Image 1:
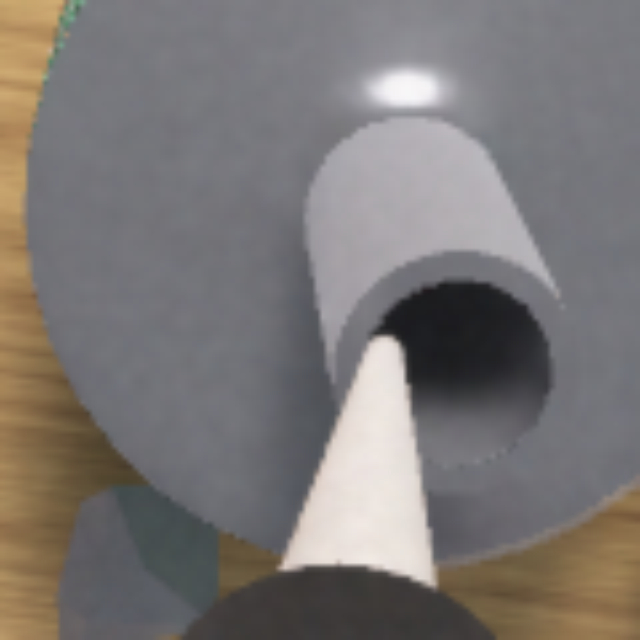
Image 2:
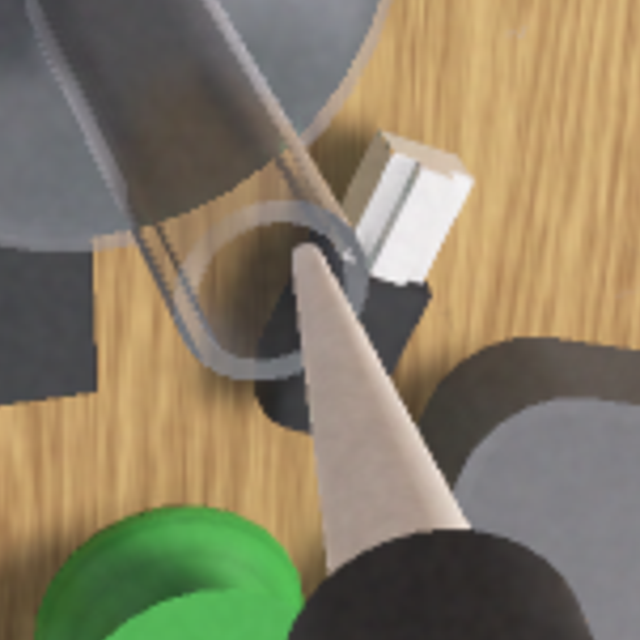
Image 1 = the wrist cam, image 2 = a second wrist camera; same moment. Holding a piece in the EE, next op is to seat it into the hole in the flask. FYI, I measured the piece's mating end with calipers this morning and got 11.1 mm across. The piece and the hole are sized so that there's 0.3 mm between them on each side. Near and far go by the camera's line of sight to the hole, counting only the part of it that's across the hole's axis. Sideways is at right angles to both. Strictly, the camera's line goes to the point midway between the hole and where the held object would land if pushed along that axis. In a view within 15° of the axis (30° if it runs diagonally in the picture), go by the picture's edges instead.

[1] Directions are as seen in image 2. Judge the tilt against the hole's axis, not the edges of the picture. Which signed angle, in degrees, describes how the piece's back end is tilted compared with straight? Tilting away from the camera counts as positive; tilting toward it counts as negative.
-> -7°

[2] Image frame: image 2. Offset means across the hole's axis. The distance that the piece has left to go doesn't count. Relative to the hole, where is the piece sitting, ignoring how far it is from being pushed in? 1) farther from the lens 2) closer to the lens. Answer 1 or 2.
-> 2

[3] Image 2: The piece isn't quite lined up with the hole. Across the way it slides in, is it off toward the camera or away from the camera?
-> toward

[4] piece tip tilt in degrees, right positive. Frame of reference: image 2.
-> 5

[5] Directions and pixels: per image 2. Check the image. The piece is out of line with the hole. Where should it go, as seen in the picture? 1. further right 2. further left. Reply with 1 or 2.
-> 2

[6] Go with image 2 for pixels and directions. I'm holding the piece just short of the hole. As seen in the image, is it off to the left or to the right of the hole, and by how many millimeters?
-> To the right, 3.5 mm

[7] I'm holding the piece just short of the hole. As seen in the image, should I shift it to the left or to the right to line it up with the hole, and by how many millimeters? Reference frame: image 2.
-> To the left, 3.5 mm
